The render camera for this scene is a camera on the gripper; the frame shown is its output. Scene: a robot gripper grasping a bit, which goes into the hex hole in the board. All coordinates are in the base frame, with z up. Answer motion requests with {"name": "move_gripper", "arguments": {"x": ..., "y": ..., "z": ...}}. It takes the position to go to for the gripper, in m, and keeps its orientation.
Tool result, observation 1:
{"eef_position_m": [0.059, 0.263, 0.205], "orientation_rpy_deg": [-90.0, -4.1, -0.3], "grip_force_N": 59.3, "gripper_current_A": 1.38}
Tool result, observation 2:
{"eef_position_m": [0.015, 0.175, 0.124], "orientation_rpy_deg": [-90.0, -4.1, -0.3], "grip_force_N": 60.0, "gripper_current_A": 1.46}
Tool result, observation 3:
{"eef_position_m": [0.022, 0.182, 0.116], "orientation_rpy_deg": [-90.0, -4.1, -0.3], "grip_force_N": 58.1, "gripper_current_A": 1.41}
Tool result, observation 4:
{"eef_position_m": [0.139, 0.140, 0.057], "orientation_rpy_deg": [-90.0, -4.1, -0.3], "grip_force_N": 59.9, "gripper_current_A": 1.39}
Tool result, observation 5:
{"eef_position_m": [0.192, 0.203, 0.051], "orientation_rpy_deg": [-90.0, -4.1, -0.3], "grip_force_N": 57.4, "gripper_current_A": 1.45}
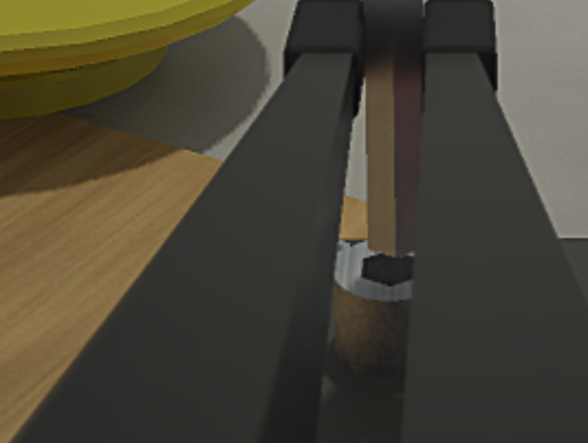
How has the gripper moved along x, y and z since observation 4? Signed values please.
[0.053, 0.063, -0.006]

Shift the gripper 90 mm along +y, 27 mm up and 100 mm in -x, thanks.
{"name": "move_gripper", "arguments": {"x": 0.092, "y": 0.293, "z": 0.078}}
